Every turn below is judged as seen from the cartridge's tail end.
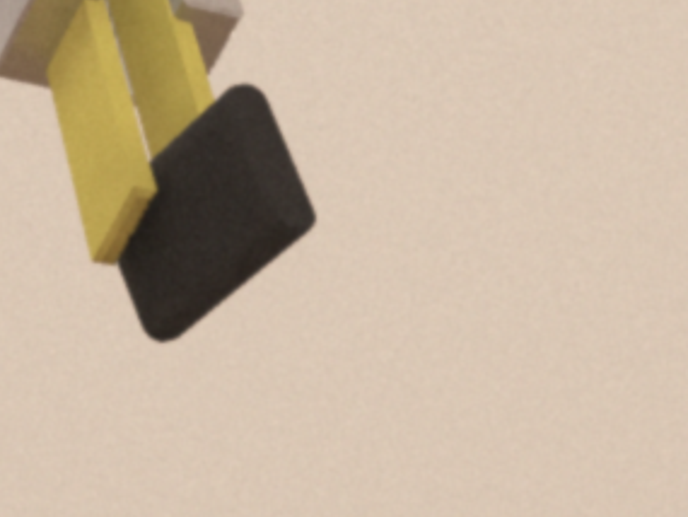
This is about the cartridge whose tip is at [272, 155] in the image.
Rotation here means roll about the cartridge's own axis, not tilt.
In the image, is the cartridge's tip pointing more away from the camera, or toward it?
Toward
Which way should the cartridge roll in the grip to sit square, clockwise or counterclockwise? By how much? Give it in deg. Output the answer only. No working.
Counterclockwise, 22°
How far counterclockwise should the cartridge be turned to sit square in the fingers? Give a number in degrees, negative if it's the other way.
22
